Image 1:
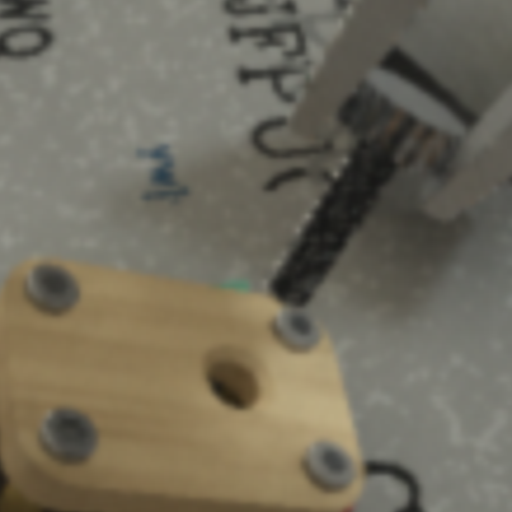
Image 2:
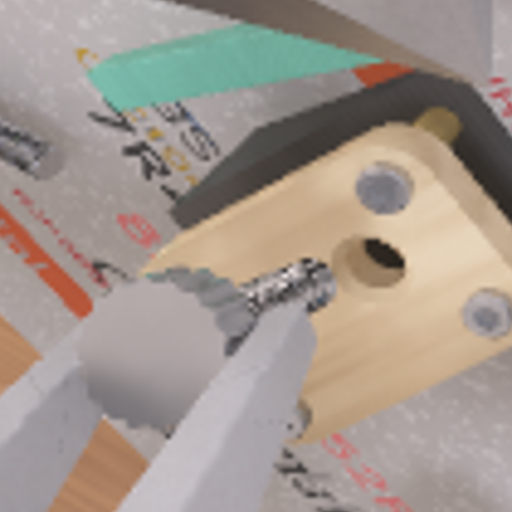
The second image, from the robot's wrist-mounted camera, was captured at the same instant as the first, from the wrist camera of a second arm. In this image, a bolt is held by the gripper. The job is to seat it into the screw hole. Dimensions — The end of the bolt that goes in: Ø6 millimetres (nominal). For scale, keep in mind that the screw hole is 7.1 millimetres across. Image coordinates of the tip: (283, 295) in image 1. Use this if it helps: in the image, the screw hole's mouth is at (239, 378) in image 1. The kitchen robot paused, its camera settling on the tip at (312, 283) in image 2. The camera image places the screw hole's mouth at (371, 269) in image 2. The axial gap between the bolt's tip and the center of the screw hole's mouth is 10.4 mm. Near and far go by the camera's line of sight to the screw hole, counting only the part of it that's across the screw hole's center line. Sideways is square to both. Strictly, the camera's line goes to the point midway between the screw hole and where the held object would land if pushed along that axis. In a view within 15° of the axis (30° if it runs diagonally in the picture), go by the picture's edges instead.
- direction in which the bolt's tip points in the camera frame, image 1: [-0.49, 0.76, 0.43]

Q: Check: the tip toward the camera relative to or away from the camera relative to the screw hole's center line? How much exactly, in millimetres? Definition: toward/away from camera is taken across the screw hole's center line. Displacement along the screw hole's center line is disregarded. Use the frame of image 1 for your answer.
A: away, 5 mm
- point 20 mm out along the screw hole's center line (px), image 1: (323, 276)
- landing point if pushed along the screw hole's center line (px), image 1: (242, 346)
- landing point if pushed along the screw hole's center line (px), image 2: (354, 234)

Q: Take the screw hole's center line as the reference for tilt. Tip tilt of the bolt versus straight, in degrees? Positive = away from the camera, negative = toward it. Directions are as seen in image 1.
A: -19°

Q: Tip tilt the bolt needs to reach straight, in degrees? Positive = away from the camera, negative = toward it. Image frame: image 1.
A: +19°
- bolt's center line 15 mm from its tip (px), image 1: (352, 191)
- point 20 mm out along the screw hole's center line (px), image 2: (289, 372)

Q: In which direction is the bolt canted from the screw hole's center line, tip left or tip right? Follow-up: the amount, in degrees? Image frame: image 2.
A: right, 14 degrees

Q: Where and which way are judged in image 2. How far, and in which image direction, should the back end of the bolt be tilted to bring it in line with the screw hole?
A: 14° to the right

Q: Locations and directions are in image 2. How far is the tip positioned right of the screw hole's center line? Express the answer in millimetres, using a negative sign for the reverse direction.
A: -4

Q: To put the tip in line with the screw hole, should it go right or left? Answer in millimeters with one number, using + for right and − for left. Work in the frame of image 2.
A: 4

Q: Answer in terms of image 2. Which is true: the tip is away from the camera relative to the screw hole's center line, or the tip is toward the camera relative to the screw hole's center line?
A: toward

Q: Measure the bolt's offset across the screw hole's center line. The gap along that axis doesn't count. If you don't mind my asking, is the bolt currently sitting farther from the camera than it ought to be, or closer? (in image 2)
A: closer
